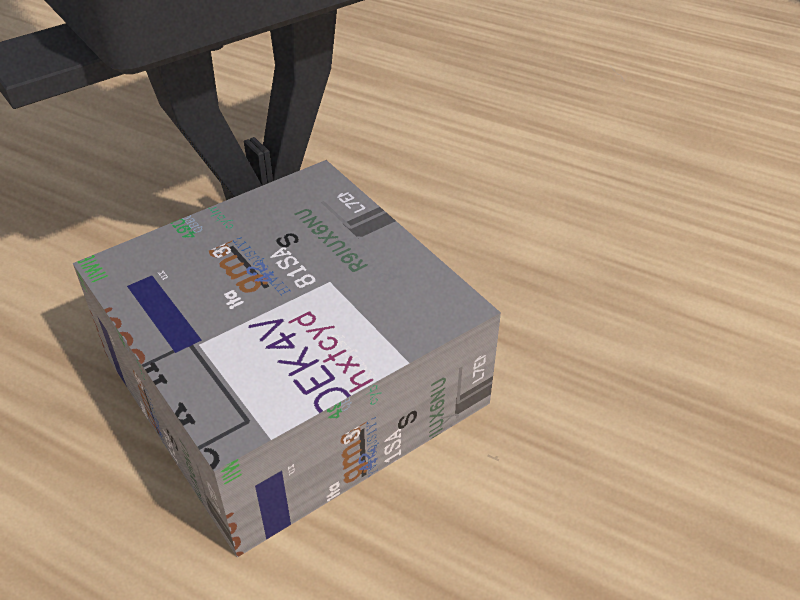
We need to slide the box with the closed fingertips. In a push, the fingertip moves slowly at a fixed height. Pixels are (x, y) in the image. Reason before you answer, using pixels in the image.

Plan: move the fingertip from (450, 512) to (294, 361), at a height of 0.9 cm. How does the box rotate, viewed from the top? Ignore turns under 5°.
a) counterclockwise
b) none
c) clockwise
Center of mass: (286, 335)
The line of the push goes through the center of mass.
That leaves almost no lever to turn it.
Answer: b
